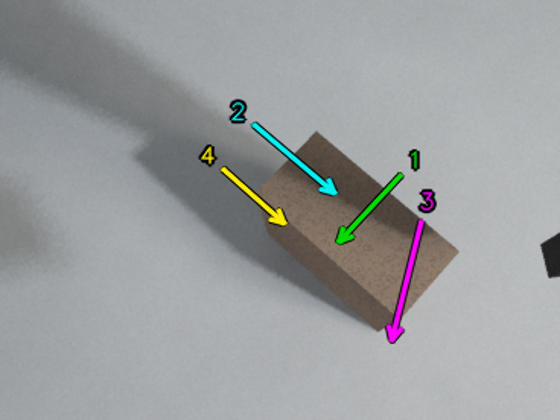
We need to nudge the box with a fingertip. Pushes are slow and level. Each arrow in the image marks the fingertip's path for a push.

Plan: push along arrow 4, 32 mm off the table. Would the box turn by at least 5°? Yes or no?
Yes
